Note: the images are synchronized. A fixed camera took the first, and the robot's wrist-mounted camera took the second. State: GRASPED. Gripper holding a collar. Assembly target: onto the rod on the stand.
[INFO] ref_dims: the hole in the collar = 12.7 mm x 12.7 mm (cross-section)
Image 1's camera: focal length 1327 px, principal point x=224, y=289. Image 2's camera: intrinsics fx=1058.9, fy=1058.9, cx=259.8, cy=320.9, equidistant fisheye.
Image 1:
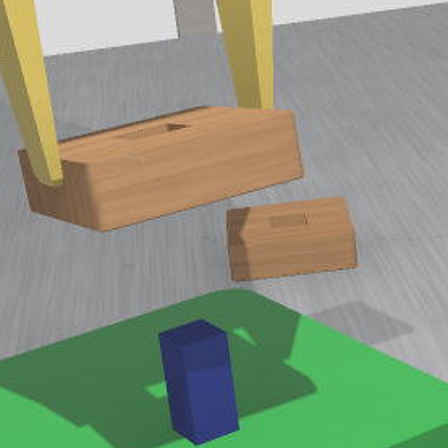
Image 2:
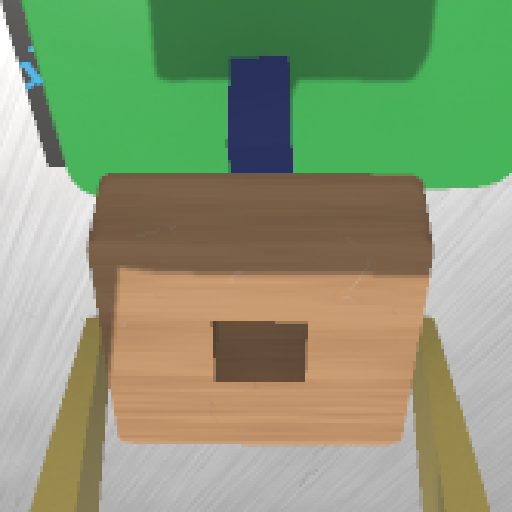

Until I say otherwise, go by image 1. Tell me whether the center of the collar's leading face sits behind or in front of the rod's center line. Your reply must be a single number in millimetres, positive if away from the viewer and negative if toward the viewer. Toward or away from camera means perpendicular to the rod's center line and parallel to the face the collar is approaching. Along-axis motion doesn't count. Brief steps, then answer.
Image 1: leading end at x=162, y=194, rod at x=192, y=332
Image 2: leading end at x=260, y=285, rod at x=261, y=166
Let g be the gap along the axis, d the offset away from image 1's camera, and s the offset to the right in image 1
s ≈ -1.9 mm
In image 1 it looks 27.9 mm out along the axis: 0.93 g + 0.38 d = 27.9
In image 2 it looks 17.1 mm out along the axis: 0.72 g - 0.64 d + 0.27 s = 17.1
Solving: g = 28.3 mm, d = 4.3 mm
Final answer: 4.3
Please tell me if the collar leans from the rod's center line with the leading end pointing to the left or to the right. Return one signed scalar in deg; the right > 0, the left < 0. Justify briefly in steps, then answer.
Leading end at x=162, y=194
10 mm back along its center line: x=152, y=145
If it were straight, that would be at x=155, y=145
The difference has a component of 2.8 px to the left
At about 5.11 px/mm, that's 2.8 / 5.11 = 0.5 mm
Its rear end leans asin(0.5 / 10) = 3° that way, so its leading end points to the right
Final answer: 3
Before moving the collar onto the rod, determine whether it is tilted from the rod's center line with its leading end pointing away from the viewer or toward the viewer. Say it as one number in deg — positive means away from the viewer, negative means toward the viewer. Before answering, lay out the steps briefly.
If it were straight, the collar would be seen about 74° from end-on
It's seen about 80° from end-on
Its rear end leans 80 - 74 = 6° away from the viewer, so its leading end points toward the viewer
Final answer: -6
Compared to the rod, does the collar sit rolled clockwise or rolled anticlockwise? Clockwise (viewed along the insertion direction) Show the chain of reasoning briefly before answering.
Across its leading end, its midline runs from x=62, y=221 to x=256, y=169
Matched to the rod, that would run from x=64, y=222 to x=254, y=168
So it's rolled about 3° clockwise
Final answer: clockwise
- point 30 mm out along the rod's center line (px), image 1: x=172, y=191
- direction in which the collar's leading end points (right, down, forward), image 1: [0.18, 0.95, 0.25]
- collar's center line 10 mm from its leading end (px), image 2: x=260, y=338
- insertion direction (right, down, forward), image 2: [0.00, -0.82, 0.58]
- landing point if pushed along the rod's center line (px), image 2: x=260, y=145
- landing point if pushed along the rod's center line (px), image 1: x=181, y=325
